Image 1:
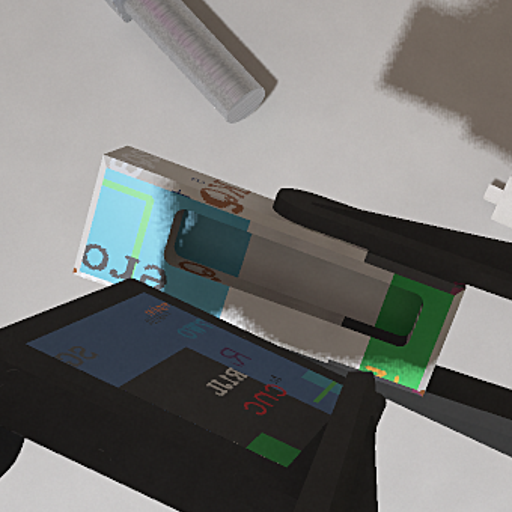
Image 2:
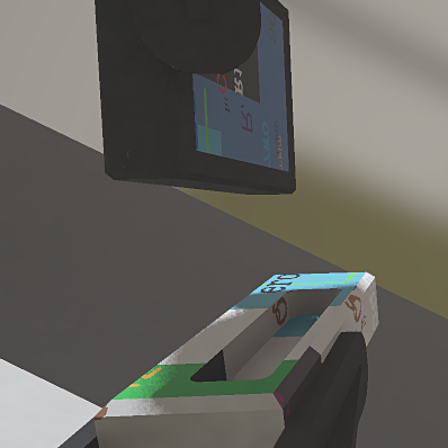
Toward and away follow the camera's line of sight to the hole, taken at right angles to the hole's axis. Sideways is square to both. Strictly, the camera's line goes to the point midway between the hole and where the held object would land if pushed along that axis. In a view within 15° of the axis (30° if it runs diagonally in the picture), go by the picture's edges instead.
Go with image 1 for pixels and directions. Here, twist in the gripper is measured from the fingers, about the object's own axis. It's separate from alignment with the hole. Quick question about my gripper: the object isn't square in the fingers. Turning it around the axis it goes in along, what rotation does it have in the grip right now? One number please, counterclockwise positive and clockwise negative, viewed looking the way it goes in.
-22°
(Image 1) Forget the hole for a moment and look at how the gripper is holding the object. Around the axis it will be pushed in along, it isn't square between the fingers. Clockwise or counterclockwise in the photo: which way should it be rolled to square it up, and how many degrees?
counterclockwise, 22 degrees
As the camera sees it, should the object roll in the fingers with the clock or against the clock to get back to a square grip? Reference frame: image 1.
against the clock
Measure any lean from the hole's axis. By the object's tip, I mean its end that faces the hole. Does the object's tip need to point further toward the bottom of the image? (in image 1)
No
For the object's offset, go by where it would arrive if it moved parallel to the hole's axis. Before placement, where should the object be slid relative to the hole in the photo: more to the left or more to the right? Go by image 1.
It should be slid more to the right.
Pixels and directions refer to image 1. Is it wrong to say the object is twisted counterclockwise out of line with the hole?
Yes
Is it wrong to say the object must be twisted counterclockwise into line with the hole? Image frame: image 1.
No
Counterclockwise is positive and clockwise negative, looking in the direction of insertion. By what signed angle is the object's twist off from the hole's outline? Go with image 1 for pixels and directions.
-2°
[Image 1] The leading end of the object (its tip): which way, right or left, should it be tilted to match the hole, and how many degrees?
Left, 9°
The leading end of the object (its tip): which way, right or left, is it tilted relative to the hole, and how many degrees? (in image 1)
Right, 9°
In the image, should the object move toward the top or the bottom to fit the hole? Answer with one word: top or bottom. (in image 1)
top
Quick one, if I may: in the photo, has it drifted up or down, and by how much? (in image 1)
Down, 8.2 mm
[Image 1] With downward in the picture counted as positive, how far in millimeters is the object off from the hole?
+8.2 mm
